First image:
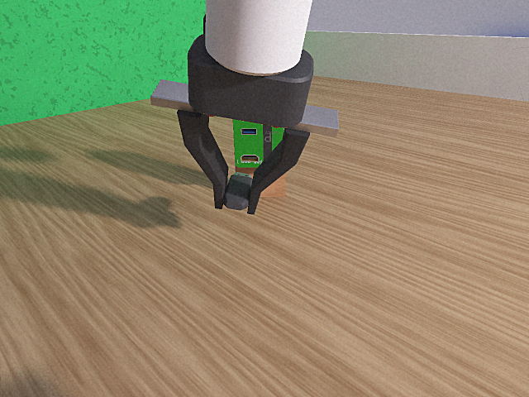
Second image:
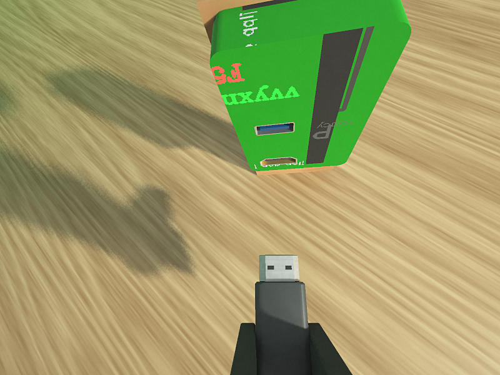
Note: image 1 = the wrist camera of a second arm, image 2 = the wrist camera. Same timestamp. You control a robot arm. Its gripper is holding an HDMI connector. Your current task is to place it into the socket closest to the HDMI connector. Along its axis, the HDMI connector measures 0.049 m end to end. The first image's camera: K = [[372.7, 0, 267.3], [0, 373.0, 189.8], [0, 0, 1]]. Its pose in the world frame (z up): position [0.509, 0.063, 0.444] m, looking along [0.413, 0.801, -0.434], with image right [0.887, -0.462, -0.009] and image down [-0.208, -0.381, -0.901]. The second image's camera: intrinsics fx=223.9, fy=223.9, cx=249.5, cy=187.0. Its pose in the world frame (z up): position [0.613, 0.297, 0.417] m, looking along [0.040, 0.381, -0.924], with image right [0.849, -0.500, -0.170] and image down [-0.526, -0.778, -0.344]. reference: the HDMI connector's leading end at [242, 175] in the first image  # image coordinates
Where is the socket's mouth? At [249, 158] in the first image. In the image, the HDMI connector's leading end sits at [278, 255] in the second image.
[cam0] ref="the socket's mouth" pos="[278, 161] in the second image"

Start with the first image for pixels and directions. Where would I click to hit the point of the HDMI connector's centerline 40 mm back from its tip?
[236, 199]
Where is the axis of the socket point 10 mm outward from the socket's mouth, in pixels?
[248, 162]
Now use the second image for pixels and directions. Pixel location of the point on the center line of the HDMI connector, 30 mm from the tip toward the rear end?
[282, 353]
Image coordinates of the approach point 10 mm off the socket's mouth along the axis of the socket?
[279, 183]
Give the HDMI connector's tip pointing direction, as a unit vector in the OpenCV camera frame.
[0.00, -0.94, 0.35]
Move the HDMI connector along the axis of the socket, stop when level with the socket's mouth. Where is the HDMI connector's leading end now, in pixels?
[274, 161]
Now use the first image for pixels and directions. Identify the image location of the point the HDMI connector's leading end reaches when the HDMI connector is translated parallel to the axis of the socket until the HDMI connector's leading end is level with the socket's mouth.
[247, 157]
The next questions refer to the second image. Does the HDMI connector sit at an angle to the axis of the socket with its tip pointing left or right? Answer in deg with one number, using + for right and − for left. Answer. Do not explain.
0.0
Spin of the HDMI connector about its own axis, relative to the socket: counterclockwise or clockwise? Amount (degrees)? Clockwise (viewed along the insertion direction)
Clockwise, 9.8°
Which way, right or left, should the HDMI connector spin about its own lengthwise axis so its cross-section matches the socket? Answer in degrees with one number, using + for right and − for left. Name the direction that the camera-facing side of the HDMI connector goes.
-9.8
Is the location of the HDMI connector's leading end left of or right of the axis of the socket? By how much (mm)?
Left, 1.7 mm
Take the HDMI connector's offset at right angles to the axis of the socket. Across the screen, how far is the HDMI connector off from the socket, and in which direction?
1.7 mm to the left
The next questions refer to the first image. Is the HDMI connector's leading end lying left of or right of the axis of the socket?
Left
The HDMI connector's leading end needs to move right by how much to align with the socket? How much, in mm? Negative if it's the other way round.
1.7
